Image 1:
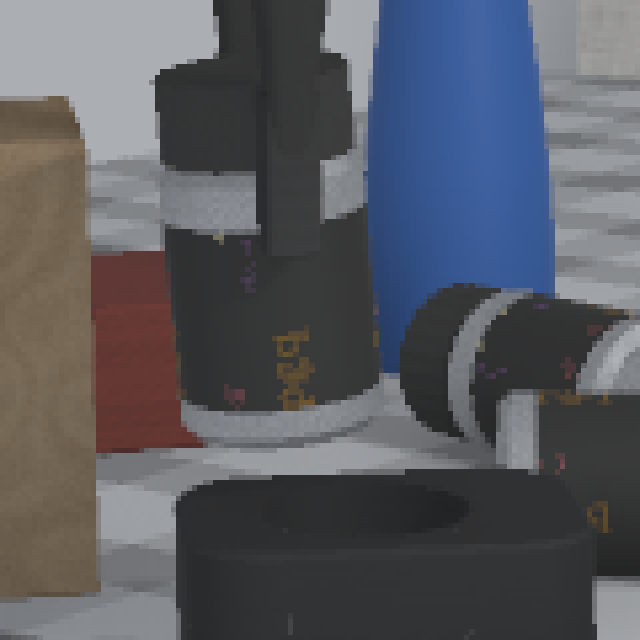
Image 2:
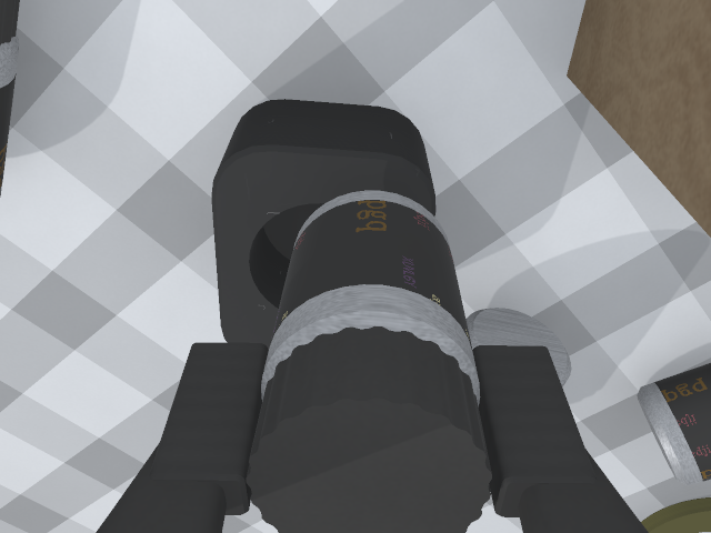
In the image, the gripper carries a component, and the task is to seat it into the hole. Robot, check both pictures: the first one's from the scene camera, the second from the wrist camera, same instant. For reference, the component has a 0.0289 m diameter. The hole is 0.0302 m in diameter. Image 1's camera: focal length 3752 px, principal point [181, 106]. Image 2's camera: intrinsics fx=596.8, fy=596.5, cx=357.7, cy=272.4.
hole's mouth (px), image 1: [363, 509]
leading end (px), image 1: [284, 424]
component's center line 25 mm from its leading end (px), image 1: [268, 254]
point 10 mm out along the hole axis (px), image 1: [362, 439]
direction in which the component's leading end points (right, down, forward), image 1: [0.10, 0.98, 0.18]
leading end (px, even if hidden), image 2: [371, 257]
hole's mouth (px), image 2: [321, 266]
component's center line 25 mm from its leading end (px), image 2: [370, 341]
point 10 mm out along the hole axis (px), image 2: [319, 296]
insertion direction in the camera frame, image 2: [0.00, -0.59, 0.81]
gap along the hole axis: 10.4 mm
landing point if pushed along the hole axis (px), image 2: [370, 228]
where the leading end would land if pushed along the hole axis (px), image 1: [286, 495]
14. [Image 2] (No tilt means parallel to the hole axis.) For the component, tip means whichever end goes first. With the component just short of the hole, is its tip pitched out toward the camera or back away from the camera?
Back away from the camera
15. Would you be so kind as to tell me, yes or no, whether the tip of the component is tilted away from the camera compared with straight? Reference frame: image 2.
Yes
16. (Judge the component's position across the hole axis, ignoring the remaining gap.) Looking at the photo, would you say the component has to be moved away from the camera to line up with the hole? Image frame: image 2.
Yes
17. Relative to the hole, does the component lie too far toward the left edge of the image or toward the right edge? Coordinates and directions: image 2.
It lies too far toward the right edge.
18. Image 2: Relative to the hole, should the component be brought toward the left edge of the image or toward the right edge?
It should be brought toward the left edge.
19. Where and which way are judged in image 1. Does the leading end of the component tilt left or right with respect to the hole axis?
right
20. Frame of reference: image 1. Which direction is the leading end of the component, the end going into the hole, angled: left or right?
right
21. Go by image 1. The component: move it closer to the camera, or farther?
Closer
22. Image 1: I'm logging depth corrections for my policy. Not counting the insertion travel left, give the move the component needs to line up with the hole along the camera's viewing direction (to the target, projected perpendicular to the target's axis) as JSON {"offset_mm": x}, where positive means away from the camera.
{"offset_mm": -8.4}
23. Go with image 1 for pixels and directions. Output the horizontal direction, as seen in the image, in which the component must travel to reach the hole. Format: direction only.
right
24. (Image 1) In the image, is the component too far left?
Yes
